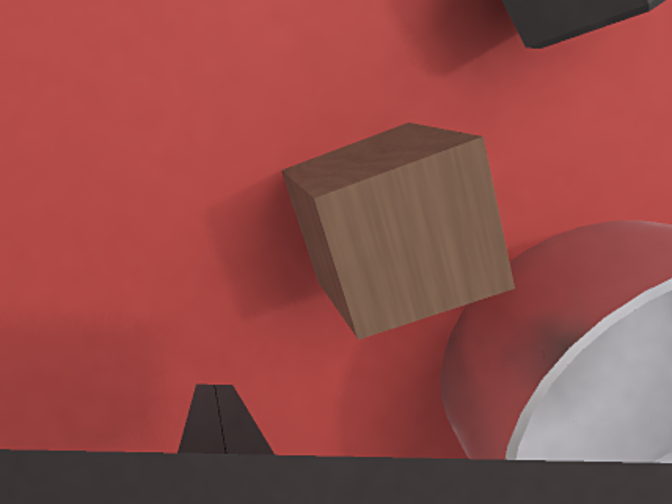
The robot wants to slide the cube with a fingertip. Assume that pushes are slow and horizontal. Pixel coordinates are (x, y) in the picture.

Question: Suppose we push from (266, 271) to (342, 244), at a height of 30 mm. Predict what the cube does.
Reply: It slides along with almost no turn.
